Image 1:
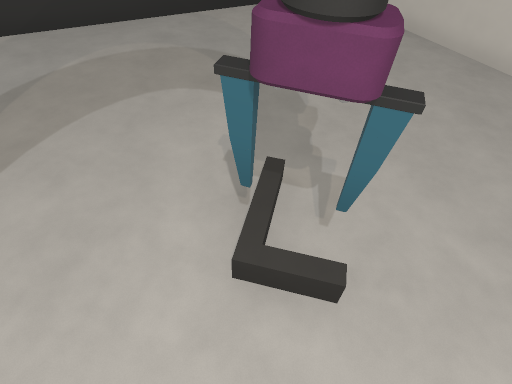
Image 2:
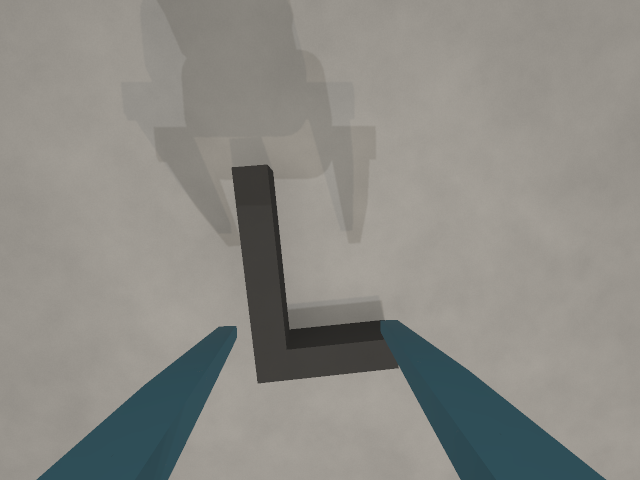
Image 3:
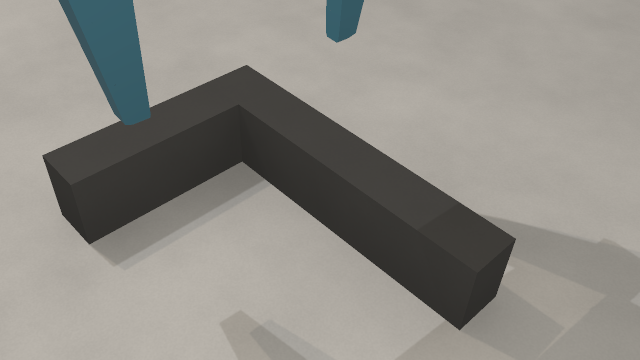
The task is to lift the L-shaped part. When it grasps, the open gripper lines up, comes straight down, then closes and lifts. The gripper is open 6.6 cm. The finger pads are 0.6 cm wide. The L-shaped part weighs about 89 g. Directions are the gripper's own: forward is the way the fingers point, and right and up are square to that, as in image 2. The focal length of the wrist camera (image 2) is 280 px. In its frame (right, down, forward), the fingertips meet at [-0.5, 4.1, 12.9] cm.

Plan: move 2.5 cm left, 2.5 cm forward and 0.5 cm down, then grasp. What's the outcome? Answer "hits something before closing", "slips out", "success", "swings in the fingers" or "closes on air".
closes on air

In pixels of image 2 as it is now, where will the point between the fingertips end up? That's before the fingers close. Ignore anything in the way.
[262, 319]
